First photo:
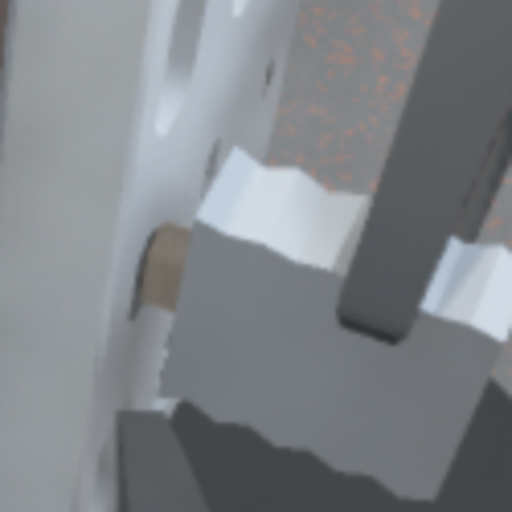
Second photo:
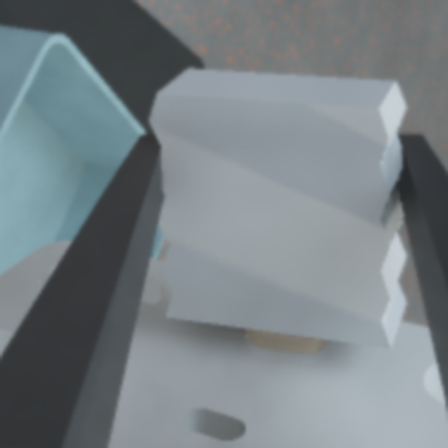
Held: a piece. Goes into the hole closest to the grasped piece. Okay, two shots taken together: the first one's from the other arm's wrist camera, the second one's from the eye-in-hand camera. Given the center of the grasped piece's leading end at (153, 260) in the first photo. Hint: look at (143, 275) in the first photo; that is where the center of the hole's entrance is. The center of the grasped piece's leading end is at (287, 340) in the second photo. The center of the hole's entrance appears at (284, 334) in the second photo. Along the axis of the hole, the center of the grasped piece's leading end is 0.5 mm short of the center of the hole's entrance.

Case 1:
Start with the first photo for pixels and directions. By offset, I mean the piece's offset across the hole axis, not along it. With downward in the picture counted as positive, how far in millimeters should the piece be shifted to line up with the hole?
+2.5 mm
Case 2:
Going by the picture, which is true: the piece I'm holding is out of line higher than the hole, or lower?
higher
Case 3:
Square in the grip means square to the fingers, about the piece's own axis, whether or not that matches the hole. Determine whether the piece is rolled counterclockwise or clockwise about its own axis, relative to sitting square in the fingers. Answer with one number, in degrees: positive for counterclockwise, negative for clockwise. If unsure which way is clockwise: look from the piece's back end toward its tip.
-17
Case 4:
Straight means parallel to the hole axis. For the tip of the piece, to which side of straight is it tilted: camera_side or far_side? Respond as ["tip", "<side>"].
["tip", "camera_side"]
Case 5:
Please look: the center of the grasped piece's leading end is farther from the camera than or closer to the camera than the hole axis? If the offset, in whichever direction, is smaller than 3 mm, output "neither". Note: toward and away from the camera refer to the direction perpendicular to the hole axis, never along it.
neither
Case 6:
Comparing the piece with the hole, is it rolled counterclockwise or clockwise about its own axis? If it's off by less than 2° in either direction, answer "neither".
counterclockwise
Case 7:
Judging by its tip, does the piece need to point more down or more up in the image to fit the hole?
down
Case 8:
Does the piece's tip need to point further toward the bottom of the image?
Yes
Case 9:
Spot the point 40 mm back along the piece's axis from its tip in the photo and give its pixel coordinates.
(424, 367)
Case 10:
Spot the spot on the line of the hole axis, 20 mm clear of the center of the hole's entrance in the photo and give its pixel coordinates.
(277, 324)
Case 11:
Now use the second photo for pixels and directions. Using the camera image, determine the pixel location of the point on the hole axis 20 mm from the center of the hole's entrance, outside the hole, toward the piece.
(284, 236)
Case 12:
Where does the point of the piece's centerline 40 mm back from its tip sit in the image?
(278, 132)
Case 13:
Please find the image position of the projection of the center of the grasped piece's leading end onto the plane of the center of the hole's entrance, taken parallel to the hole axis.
(287, 342)
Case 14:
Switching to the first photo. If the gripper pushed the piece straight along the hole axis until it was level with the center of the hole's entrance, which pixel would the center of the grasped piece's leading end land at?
(150, 259)
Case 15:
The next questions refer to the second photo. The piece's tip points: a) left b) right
b
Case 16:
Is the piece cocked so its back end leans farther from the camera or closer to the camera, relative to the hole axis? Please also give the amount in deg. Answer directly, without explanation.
farther, 1°
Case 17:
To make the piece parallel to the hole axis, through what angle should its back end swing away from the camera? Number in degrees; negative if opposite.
-1
